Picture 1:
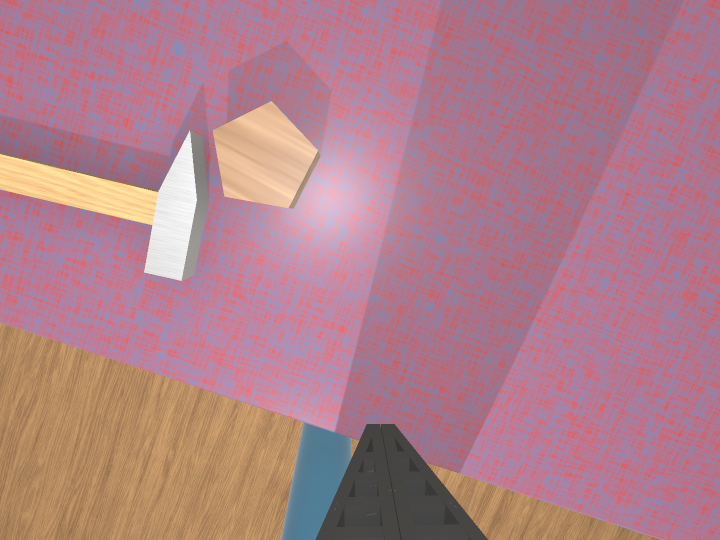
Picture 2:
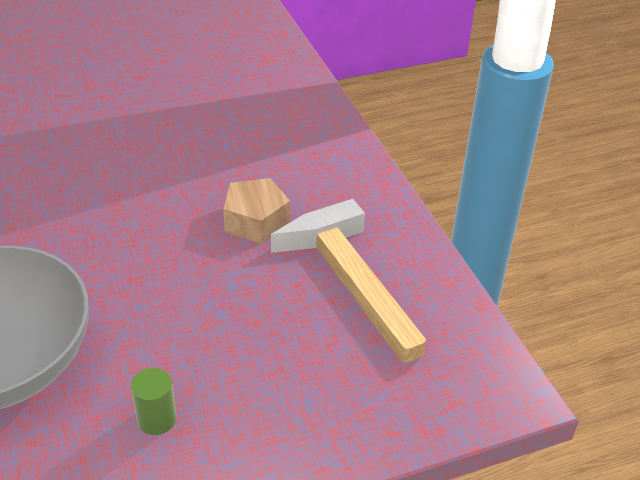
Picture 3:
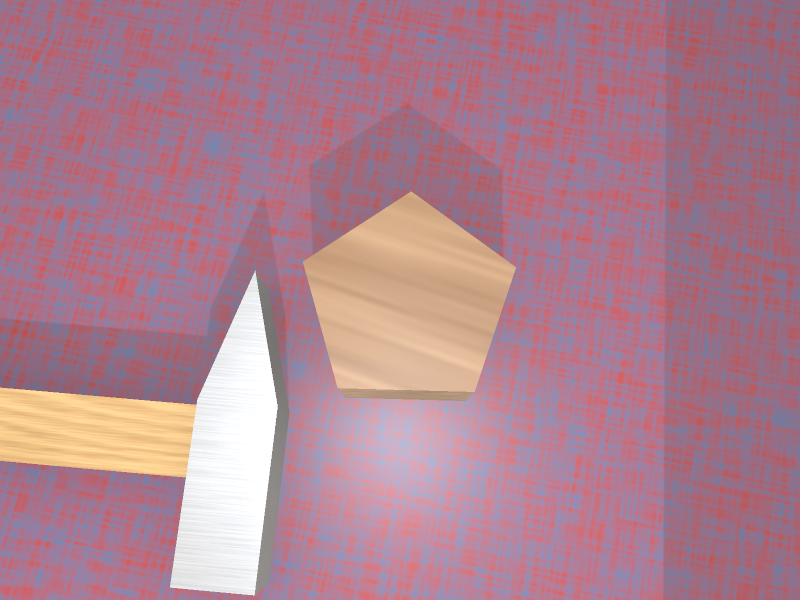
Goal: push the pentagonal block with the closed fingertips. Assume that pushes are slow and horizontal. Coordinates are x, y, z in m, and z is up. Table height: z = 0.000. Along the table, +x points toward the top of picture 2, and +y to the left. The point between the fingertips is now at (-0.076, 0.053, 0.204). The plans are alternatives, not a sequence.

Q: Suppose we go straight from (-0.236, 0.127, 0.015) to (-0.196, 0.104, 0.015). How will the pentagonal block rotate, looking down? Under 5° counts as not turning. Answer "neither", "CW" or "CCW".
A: CW

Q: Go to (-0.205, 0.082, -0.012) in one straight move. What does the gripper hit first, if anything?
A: The pentagonal block

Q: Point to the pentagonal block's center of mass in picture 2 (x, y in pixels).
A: (255, 209)

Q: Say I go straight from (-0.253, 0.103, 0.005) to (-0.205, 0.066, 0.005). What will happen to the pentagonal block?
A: It slides, and turns counterclockwise by about 35° (seen from above).

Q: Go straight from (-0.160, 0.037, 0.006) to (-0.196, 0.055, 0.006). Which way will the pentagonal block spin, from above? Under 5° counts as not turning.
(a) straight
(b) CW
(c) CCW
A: b
